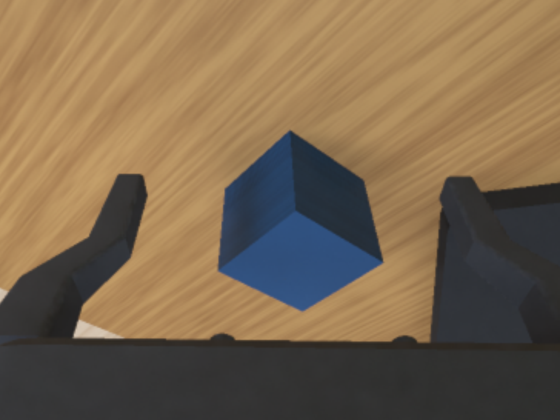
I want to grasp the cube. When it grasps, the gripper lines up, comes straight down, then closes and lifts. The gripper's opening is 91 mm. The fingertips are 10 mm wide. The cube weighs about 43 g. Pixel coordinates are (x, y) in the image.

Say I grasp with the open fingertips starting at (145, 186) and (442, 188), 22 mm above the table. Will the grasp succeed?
No.
